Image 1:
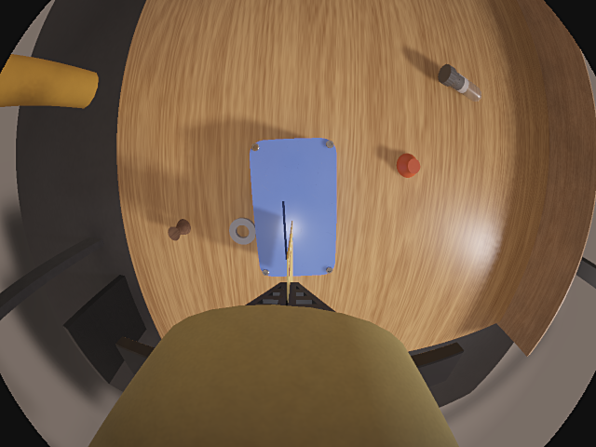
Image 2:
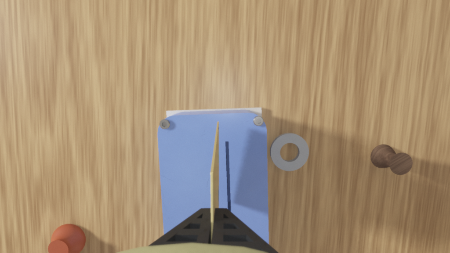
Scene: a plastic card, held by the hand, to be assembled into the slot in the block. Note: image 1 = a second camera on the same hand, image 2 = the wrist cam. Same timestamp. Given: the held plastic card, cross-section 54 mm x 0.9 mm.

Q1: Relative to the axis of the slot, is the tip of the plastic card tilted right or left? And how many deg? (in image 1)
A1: 1 degree right
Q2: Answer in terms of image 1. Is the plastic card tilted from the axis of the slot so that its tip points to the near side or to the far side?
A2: Far side
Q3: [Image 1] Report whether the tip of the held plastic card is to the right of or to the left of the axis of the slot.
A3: Right
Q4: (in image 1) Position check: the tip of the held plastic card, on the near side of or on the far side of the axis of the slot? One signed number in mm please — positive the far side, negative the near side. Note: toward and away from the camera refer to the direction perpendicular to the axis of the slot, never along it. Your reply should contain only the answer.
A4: 14.3
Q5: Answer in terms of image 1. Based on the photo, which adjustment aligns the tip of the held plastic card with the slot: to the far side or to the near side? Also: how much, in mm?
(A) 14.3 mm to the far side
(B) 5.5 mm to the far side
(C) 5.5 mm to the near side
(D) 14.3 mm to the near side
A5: D
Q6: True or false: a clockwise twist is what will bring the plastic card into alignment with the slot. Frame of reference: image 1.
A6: False
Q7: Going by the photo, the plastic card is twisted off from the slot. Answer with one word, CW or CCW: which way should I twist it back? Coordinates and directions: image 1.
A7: CCW
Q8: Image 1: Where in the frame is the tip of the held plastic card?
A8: (292, 250)
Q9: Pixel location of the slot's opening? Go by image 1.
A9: (284, 231)
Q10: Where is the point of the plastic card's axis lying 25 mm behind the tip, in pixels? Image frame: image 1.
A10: (291, 261)
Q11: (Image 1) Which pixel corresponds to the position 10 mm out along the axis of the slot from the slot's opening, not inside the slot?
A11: (284, 235)
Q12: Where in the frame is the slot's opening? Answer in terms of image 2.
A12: (228, 181)
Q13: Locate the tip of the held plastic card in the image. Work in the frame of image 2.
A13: (218, 162)
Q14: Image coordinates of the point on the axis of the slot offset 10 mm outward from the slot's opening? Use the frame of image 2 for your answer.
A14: (228, 186)
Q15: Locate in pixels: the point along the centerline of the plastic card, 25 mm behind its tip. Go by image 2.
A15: (217, 177)
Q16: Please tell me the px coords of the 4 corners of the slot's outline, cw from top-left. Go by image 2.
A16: (225, 141), (228, 141), (231, 220), (228, 220)
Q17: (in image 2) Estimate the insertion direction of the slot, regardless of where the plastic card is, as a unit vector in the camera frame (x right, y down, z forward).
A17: [0.01, -0.12, 0.99]
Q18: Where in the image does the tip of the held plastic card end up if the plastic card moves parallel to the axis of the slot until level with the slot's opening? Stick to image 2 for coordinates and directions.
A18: (218, 159)
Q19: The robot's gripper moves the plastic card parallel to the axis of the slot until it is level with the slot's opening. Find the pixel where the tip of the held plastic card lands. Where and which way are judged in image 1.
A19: (292, 247)
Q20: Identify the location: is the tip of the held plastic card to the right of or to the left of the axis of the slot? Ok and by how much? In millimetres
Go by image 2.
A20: 7.3 mm left
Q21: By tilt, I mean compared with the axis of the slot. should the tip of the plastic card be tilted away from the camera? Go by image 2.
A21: yes
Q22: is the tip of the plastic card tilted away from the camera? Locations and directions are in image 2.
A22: no
